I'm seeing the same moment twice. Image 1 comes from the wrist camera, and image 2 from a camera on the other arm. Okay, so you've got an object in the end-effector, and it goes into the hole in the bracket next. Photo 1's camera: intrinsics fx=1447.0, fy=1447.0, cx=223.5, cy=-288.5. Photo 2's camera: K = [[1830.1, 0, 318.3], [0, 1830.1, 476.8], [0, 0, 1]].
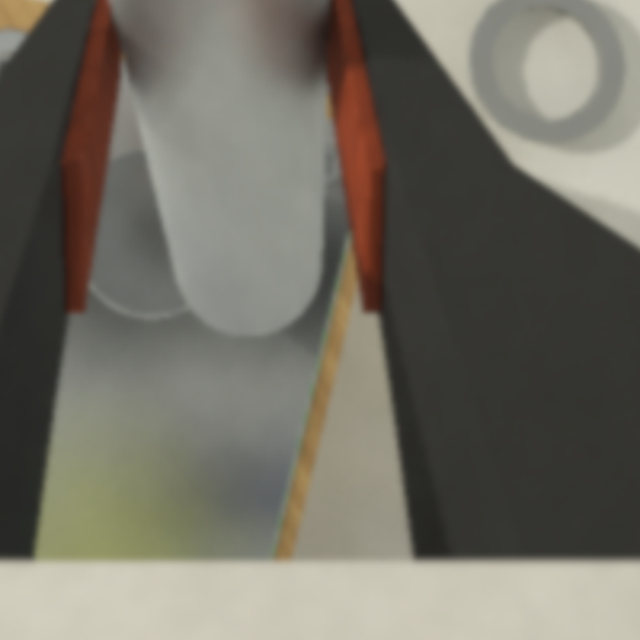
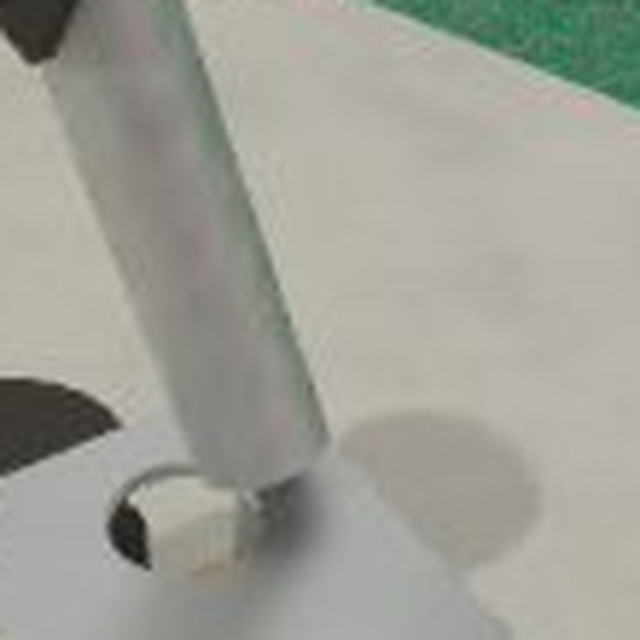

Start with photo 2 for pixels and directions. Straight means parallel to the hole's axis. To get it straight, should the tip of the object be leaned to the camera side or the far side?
Lean it 13° to the far side.
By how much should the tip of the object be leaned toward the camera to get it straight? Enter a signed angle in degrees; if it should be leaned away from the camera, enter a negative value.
-13°
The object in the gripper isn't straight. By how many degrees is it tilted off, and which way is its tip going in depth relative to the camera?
13°, tip toward the camera
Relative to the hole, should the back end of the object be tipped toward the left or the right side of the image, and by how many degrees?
Toward the right side, 16 degrees
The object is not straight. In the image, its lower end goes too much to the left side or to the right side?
right
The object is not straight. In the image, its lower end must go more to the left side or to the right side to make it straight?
left
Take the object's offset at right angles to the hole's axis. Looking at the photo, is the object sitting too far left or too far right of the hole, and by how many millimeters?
Too far right, 10.4 mm
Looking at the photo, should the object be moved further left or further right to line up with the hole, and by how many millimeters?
Further left, 10.4 mm
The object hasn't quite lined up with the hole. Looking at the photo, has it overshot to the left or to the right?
It has overshot to the right.
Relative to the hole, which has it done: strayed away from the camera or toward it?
away
